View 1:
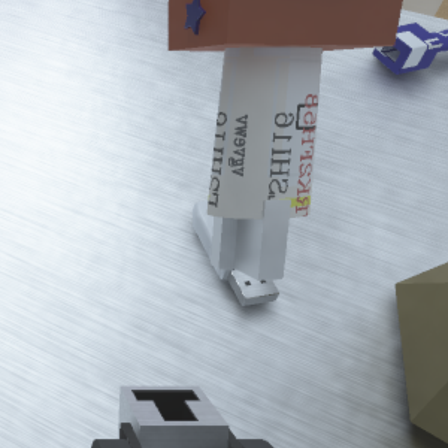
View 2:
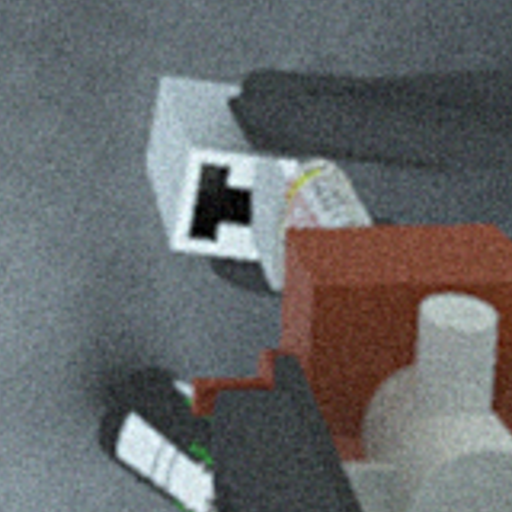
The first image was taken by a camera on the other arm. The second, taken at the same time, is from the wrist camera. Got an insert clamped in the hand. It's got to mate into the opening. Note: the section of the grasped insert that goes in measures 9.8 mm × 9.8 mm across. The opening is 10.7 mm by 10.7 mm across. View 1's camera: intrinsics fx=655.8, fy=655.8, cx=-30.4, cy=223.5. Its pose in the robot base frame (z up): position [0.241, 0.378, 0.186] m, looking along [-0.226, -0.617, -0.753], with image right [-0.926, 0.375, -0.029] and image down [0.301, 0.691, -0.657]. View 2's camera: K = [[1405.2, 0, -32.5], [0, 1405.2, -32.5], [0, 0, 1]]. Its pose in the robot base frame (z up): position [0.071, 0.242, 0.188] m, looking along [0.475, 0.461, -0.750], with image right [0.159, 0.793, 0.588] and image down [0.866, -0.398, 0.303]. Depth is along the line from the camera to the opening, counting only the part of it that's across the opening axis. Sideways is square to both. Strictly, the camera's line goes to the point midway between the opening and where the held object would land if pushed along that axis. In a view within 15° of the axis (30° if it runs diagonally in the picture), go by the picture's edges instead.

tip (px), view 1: (252, 271)
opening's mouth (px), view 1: (171, 404)
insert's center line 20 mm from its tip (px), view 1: (264, 150)
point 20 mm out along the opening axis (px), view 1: (178, 293)
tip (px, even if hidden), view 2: (294, 197)
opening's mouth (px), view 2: (235, 206)
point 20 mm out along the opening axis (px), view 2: (265, 275)
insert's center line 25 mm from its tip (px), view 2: (351, 302)
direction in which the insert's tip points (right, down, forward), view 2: [0.01, -0.25, 0.97]
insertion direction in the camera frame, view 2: [0.01, -0.25, 0.97]
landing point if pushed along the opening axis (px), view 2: (254, 123)
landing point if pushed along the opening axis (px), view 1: (240, 405)
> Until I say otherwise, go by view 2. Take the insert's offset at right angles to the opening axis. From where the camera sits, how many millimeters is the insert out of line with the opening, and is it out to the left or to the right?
7.0 mm, to the right
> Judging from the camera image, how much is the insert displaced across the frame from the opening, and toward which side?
7.0 mm toward the right
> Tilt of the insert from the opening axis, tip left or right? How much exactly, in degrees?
0 deg
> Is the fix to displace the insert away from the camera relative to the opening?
Yes
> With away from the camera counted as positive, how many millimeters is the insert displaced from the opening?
-9.5 mm
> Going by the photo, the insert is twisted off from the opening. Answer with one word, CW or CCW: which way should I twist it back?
CW
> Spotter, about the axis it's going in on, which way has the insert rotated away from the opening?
Counterclockwise
